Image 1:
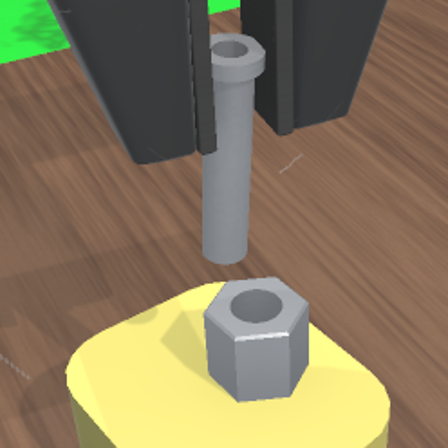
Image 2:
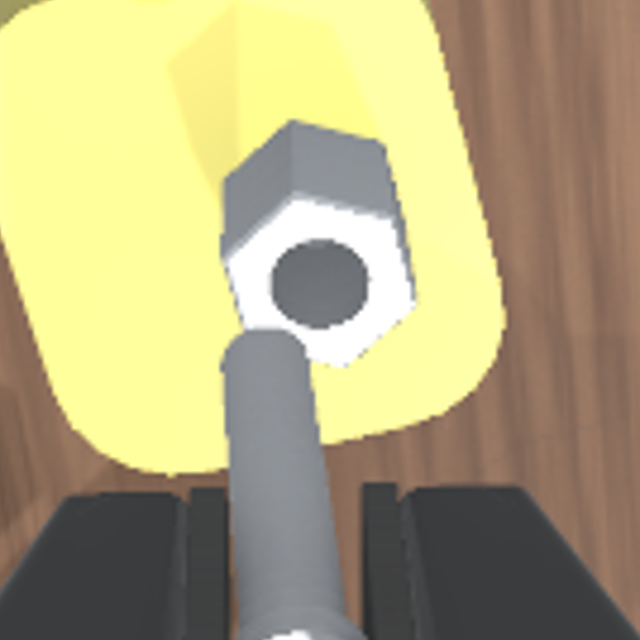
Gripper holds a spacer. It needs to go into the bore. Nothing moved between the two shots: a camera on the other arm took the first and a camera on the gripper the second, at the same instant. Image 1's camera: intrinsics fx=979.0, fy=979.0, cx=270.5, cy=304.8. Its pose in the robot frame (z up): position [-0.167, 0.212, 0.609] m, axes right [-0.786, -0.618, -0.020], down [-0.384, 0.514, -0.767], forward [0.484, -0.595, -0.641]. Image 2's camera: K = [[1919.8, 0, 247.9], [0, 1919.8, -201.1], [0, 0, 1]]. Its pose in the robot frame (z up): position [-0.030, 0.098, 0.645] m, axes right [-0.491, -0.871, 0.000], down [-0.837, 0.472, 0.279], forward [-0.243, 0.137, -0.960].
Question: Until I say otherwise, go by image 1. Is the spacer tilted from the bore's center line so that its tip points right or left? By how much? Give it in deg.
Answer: left, 4.1 degrees
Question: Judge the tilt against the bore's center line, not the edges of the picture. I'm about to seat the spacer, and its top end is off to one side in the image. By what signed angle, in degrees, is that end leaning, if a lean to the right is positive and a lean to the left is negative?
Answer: 4.1°
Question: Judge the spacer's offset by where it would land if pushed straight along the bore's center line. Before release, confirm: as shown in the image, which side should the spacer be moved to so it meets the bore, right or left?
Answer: Right
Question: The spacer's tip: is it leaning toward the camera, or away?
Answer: away
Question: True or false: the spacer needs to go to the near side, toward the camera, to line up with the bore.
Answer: False
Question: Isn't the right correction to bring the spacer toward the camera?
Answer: No
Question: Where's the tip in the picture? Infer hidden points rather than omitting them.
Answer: x=224, y=250
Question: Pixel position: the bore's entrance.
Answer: x=256, y=305
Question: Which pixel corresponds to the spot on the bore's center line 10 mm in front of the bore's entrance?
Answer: x=254, y=250
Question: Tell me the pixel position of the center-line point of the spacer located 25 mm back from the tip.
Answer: x=228, y=84
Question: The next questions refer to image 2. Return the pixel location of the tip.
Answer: x=265, y=364
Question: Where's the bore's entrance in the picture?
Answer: x=320, y=284
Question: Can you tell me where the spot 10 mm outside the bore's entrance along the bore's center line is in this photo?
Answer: x=325, y=359
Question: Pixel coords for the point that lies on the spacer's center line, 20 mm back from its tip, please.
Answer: x=287, y=569
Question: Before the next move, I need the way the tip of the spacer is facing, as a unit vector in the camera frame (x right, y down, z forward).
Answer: [-0.06, -0.33, 0.94]
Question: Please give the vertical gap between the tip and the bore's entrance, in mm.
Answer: 11 mm
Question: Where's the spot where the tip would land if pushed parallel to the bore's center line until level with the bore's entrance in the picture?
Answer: x=263, y=280
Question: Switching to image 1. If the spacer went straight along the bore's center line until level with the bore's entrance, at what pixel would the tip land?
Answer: x=228, y=312
